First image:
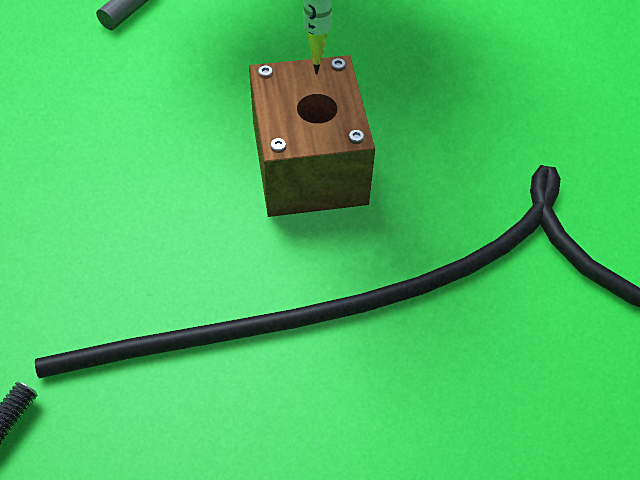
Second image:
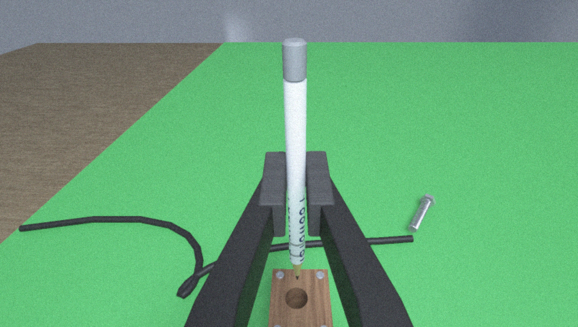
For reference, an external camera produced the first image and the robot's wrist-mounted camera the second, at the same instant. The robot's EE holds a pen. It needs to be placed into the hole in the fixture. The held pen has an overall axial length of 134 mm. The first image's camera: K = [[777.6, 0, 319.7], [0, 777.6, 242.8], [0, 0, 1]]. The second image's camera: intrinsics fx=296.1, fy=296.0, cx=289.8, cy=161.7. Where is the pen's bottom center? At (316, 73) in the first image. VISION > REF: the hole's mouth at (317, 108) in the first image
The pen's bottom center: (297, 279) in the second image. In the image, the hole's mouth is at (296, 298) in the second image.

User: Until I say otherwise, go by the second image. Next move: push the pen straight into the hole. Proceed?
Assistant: Yes. It's lined up and straight, so guide it straight in.
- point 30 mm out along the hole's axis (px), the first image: (318, 41)
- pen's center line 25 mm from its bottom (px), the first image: (317, 11)
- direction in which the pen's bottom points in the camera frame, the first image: [-0.02, 0.56, 0.83]
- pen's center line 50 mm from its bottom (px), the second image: (296, 219)
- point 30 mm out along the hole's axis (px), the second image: (296, 268)
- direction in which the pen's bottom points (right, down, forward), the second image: [0.02, 0.82, 0.57]
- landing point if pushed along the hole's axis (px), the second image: (297, 295)
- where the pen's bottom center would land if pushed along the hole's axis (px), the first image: (315, 111)
